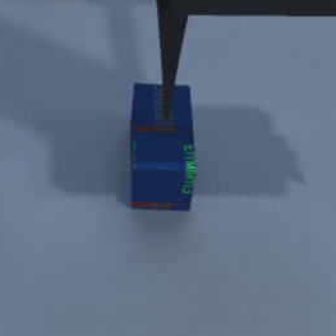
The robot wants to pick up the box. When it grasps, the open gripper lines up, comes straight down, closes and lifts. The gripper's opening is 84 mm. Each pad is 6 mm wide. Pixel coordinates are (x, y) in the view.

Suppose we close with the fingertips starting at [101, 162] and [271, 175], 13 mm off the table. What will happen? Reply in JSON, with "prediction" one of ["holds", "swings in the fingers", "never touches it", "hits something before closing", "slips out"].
{"prediction": "holds"}
